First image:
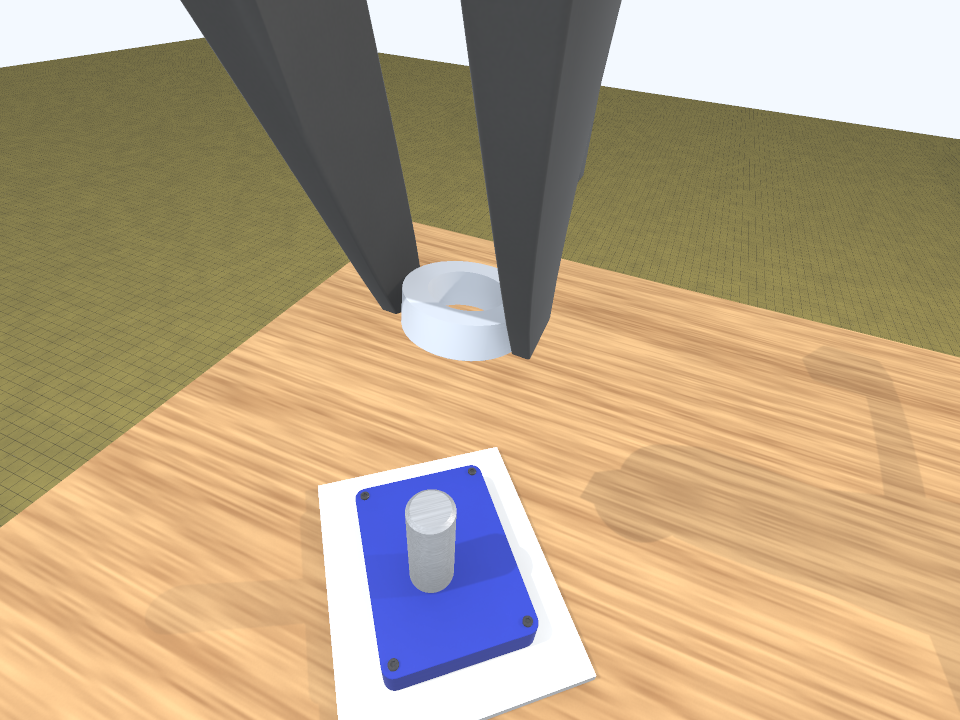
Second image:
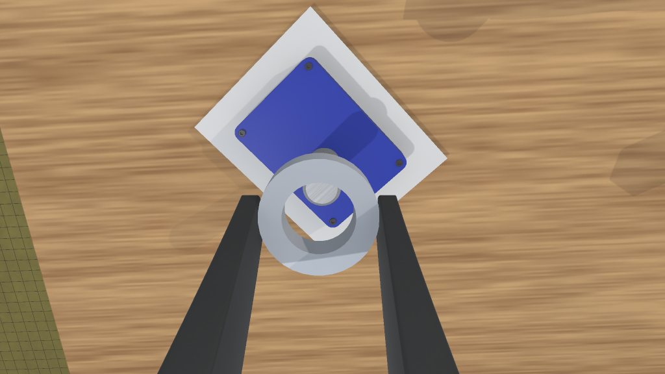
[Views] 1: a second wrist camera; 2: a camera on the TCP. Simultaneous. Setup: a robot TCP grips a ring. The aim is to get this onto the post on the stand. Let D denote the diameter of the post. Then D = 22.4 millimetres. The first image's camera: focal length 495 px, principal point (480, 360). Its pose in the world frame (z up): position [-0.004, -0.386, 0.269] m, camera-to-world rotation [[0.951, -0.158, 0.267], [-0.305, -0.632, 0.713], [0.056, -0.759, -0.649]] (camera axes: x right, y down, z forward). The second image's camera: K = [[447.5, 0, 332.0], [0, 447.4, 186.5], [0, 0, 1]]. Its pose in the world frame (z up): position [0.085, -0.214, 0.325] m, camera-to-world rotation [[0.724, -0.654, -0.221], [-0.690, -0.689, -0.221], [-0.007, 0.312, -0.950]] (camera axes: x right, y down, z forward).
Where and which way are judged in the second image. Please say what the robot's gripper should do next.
Swing the ring's rear end 5 deg away from the camera, pivoting on its leading end. Move the ring 21.0 mm away from the camera. Then push it straight on.
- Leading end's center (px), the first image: (463, 324)
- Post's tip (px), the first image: (430, 508)
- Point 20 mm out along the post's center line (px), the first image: (430, 480)
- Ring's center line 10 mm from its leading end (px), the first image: (466, 299)
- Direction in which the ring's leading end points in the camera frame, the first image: [-0.12, 0.79, 0.60]
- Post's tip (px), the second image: (321, 188)
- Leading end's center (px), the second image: (319, 208)
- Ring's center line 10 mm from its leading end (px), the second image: (318, 216)
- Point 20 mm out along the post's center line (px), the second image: (320, 200)
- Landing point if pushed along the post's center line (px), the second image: (324, 153)
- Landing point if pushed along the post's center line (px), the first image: (457, 474)
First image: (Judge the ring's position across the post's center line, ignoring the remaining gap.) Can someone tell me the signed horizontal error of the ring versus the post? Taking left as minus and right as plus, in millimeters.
+11.5 mm
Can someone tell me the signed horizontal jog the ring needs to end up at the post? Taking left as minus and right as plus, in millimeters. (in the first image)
-11.5 mm
